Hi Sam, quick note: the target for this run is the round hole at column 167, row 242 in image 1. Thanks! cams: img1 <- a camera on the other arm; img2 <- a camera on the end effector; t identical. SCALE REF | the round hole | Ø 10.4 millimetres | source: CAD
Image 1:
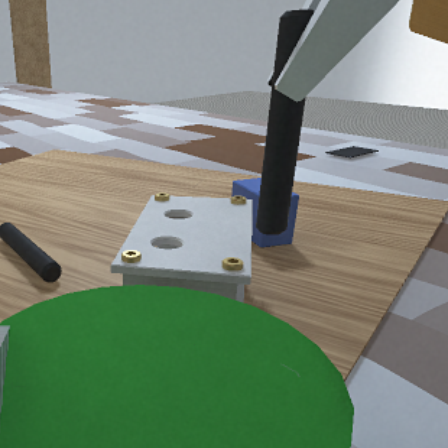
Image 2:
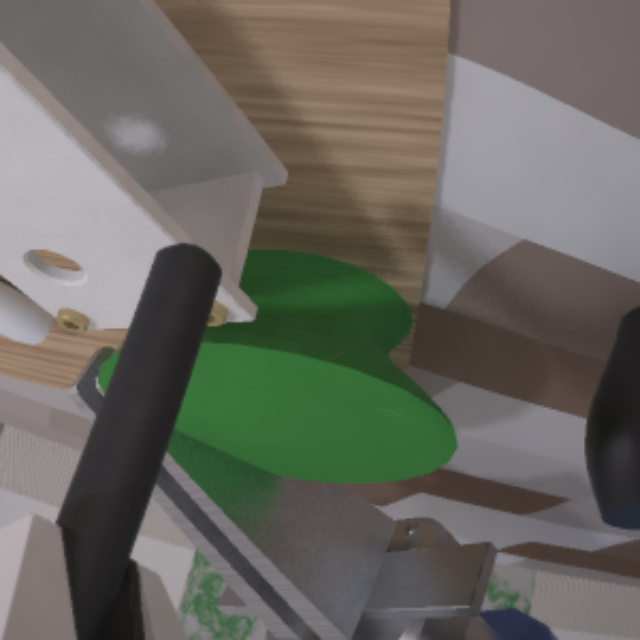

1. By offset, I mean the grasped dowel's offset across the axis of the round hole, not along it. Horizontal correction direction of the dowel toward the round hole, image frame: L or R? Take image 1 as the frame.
L
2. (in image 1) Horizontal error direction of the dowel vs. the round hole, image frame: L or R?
R
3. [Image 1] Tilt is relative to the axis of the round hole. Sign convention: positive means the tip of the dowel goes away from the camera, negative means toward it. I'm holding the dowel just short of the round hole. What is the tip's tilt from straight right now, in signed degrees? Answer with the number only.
-2.2
